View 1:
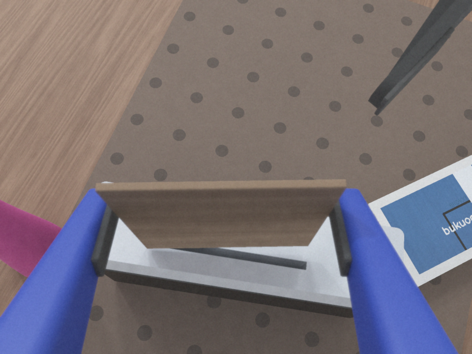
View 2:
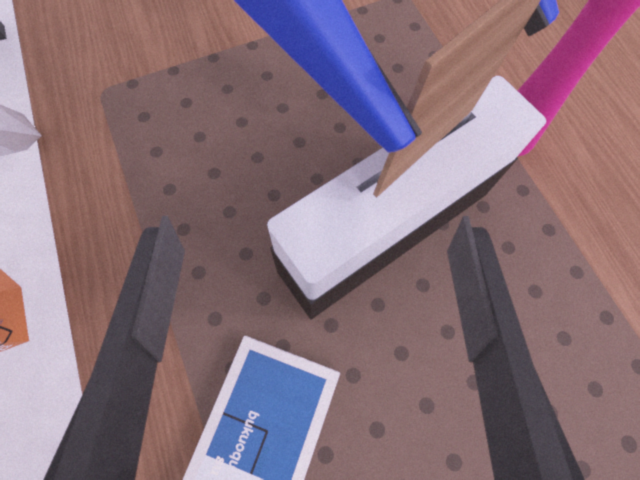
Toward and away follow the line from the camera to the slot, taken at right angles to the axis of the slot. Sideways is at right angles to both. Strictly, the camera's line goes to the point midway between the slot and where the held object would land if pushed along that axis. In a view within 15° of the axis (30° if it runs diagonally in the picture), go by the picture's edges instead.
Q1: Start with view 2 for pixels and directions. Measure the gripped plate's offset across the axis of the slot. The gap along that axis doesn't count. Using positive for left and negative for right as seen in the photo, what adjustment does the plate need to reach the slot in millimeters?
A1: +2.3 mm

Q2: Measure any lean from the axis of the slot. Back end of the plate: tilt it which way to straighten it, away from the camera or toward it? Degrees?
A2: Toward the camera, 3°

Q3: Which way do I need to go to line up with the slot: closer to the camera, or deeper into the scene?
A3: Deeper into the scene.

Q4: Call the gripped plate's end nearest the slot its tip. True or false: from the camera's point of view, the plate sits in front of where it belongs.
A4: True

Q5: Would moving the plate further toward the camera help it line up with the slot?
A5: No

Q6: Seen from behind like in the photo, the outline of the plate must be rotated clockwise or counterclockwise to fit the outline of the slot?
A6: clockwise

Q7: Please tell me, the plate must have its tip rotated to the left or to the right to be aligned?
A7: To the right.

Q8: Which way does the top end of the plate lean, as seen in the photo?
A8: Right
